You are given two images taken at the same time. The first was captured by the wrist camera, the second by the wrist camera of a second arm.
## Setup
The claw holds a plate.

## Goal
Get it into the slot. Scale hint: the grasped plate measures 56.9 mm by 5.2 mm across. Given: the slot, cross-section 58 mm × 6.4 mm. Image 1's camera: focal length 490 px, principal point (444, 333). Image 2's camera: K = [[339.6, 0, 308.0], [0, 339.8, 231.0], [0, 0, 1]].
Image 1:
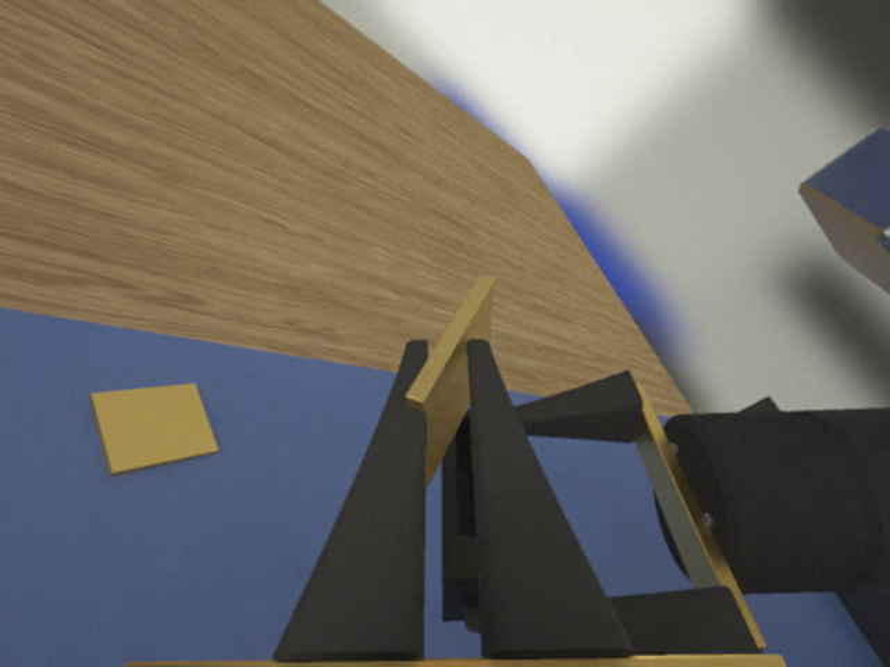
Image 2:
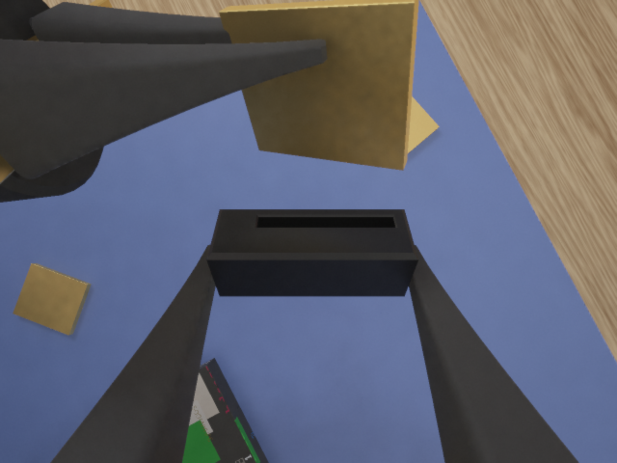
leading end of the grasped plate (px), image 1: (454, 420)
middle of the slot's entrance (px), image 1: (464, 468)
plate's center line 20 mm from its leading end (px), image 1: (454, 387)
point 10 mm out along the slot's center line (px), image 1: (465, 452)
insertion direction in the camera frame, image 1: [-0.01, 0.79, 0.61]
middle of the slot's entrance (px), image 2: (326, 221)
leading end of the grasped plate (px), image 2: (327, 156)
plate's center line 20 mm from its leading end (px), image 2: (321, 104)
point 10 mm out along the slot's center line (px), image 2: (326, 203)
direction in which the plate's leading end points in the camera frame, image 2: [0.14, 0.68, 0.71]
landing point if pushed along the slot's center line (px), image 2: (324, 212)
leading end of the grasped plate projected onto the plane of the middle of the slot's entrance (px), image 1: (452, 469)

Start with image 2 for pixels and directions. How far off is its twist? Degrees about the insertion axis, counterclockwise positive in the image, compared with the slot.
-24

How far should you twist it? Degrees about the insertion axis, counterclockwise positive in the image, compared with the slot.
+24

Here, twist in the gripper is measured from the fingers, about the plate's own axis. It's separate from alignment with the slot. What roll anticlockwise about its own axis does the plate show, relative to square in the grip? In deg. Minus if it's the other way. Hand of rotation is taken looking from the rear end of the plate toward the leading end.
-24

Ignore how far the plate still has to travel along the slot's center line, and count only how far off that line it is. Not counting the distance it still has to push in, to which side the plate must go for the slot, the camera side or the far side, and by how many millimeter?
To the camera side, 5.1 mm.
